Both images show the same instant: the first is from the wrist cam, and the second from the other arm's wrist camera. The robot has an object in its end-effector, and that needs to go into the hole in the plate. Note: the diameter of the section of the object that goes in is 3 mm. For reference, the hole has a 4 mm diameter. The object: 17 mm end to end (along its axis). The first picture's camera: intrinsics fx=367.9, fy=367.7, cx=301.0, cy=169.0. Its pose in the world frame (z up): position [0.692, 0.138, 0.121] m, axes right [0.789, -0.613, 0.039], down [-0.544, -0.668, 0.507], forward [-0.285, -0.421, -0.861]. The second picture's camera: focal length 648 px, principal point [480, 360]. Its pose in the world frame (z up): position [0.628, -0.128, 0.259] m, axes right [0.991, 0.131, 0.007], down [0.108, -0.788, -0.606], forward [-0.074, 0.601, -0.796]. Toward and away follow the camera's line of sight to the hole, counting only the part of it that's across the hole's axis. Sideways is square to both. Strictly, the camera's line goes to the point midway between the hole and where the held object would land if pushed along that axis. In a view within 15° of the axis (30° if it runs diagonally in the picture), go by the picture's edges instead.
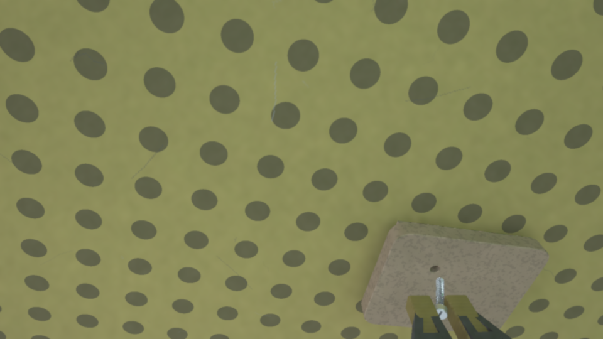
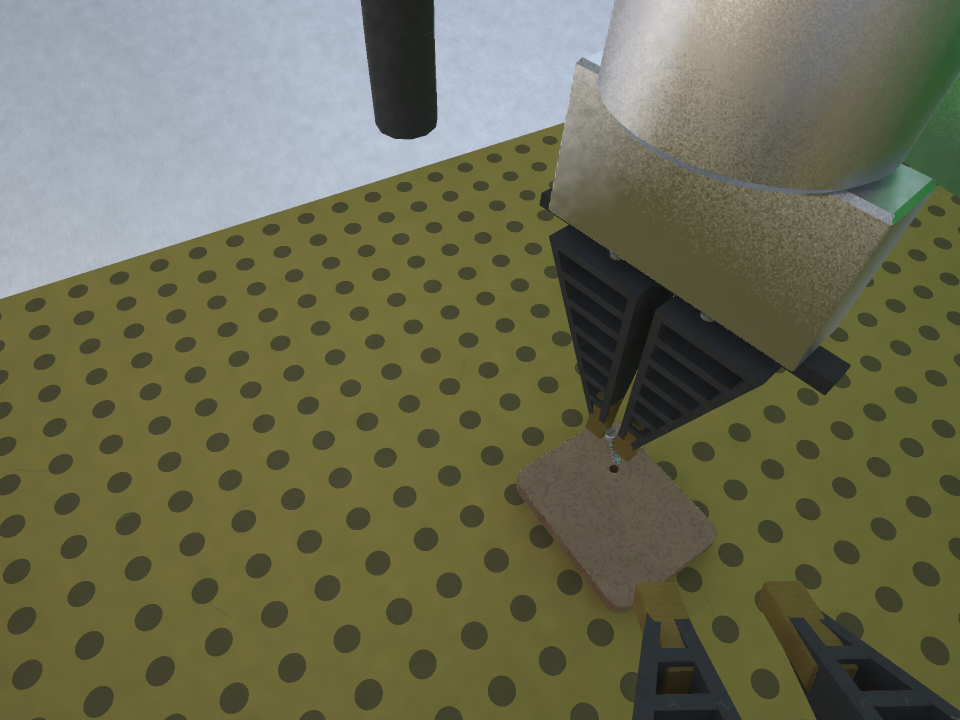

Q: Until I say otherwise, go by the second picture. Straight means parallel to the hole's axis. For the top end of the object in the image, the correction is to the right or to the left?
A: right

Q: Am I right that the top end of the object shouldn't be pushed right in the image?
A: No

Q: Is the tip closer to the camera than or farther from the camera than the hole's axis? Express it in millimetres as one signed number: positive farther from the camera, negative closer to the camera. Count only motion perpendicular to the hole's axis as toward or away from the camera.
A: 0.3

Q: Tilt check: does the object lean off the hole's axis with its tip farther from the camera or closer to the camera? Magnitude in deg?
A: 8° closer

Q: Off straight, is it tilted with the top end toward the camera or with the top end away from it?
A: Top away
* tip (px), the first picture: [440, 280]
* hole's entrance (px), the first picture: [435, 269]
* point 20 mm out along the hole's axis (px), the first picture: [453, 308]
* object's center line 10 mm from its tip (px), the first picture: [439, 299]
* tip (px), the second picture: [616, 461]
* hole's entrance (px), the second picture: [614, 468]
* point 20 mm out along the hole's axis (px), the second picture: [622, 445]
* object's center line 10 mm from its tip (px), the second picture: [613, 444]
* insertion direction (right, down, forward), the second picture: [-0.01, 0.61, 0.80]
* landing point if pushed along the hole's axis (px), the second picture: [614, 468]
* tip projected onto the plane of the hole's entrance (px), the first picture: [434, 269]

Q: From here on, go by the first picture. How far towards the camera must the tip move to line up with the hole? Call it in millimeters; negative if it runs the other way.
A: -0.3

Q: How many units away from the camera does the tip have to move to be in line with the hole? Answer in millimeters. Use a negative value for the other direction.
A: 0.3
